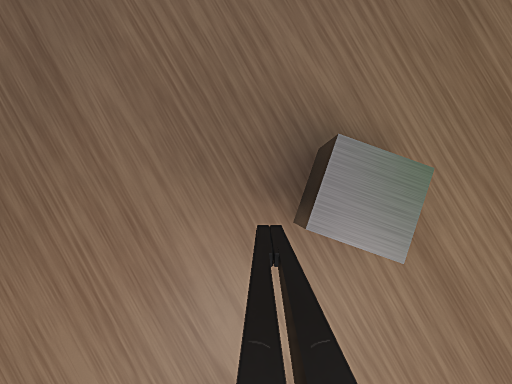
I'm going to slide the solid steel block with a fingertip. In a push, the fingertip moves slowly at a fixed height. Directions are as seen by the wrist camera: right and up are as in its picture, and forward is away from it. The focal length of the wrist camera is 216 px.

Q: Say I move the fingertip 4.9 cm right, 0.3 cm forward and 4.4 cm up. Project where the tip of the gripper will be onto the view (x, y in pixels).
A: (353, 155)

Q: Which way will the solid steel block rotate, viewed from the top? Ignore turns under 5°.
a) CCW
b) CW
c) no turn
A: b

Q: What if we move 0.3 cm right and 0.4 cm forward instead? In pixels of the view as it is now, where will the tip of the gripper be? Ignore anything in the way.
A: (274, 229)
